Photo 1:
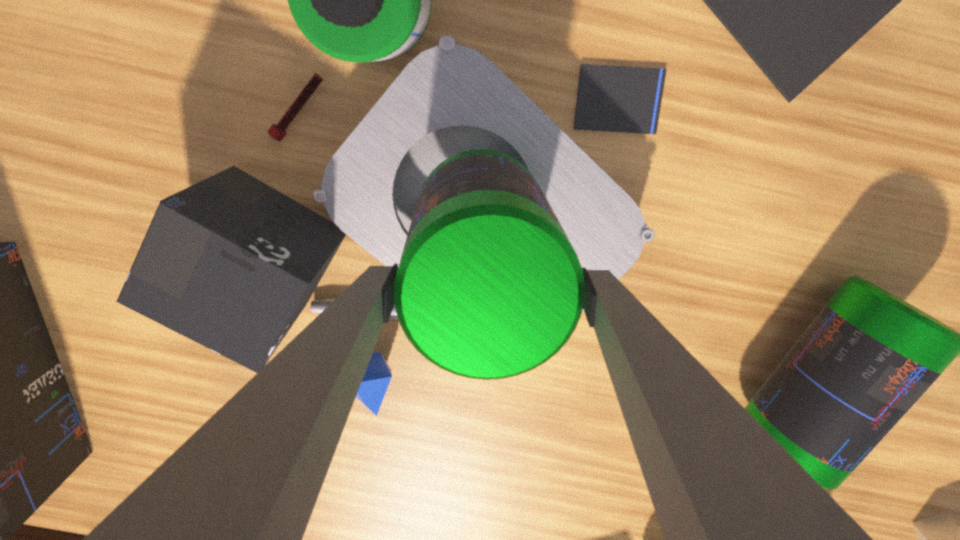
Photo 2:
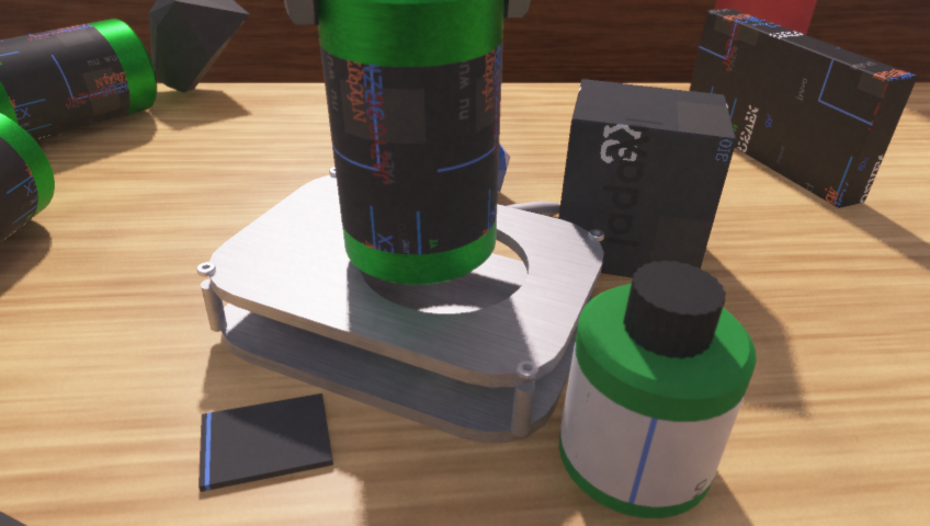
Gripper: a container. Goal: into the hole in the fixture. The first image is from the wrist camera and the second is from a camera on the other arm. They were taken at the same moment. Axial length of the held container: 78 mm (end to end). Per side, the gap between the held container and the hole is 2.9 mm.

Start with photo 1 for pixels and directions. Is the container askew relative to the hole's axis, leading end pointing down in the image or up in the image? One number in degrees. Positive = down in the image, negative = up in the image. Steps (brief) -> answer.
Leading end at (480, 212)
50 mm back along its center line: (485, 259)
If it were straight, that would be at (479, 259)
The difference has a component of 0.3 px down in the image
At about 3.38 px/mm, that's 0.3 / 3.38 = 0.1 mm
Its rear end leans asin(0.1 / 50) = 0° that way
Final answer: 0
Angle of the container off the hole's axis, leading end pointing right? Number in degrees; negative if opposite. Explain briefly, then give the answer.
Leading end at (480, 212)
50 mm back along its center line: (485, 259)
If it were straight, that would be at (479, 259)
The difference has a component of 6.4 px right
At about 3.6 px/mm, that's 6.4 / 3.6 = 1.8 mm
Its rear end leans asin(1.8 / 50) = 2° that way, so its leading end points left
Final answer: -2
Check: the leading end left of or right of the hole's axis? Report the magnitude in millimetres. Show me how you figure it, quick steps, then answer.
Leading end at (480, 212), hole at (462, 197)
Gap along the axis ≈ 4.4 mm
Pushed straight in, it lands at (480, 208)
Its miss has a component of 17.6 px right
Scale that way ≈ 2.75 px/mm
Offset = 17.6 / 2.75 = 6.4 mm
Final answer: right, 6.4 mm
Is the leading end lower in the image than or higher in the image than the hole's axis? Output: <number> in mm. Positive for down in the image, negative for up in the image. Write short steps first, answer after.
Leading end at (480, 212), hole at (462, 197)
Gap along the axis ≈ 4.4 mm
Pushed straight in, it lands at (480, 208)
Its miss has a component of 11.2 px down in the image
Scale that way ≈ 2.68 px/mm
Offset = 11.2 / 2.68 = 4.2 mm
Final answer: +4.2
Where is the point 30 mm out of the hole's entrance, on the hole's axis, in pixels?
(459, 220)
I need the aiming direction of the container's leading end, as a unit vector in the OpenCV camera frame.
[-0.03, -0.36, 0.93]
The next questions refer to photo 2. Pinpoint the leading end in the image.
(420, 244)
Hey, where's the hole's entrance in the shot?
(444, 260)
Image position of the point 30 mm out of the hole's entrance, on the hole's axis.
(446, 171)
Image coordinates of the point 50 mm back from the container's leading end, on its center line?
(413, 83)
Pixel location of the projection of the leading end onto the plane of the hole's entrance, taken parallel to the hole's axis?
(420, 256)
